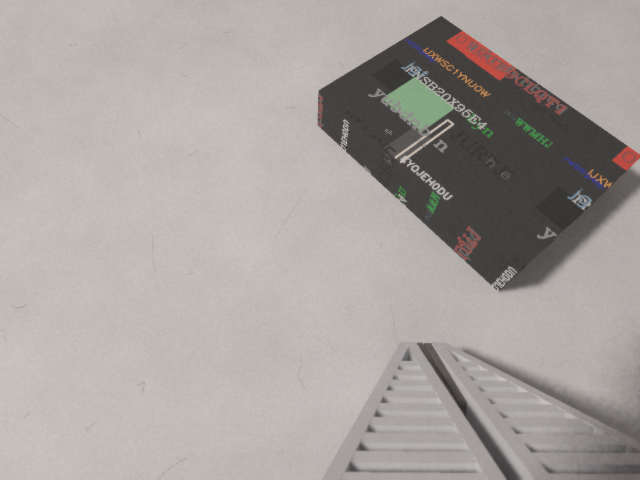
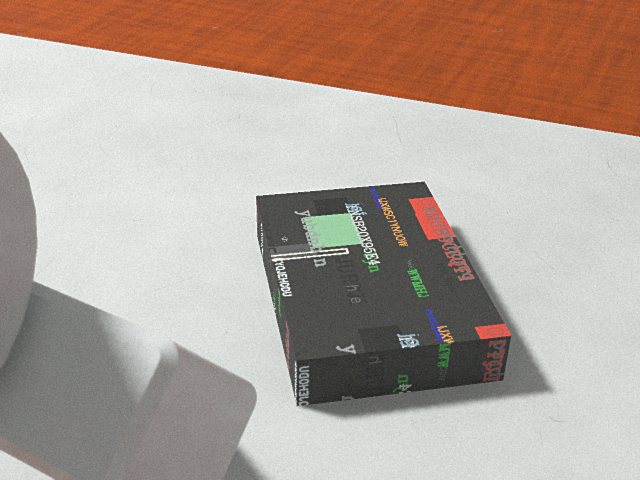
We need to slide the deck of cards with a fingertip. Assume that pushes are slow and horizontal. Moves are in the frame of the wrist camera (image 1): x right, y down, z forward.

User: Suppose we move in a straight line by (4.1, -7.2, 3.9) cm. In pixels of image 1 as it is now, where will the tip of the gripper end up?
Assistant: (510, 137)

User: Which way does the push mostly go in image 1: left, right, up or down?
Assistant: up

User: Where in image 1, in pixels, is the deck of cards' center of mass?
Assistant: (466, 139)

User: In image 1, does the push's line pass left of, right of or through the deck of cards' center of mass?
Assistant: Right of it

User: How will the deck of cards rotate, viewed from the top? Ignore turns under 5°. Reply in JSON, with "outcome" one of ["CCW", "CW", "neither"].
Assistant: {"outcome": "CCW"}

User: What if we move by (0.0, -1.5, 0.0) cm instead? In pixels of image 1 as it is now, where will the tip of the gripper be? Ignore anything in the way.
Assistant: (421, 311)

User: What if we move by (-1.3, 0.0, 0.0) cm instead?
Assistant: (373, 366)

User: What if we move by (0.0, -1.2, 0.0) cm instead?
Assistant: (421, 321)
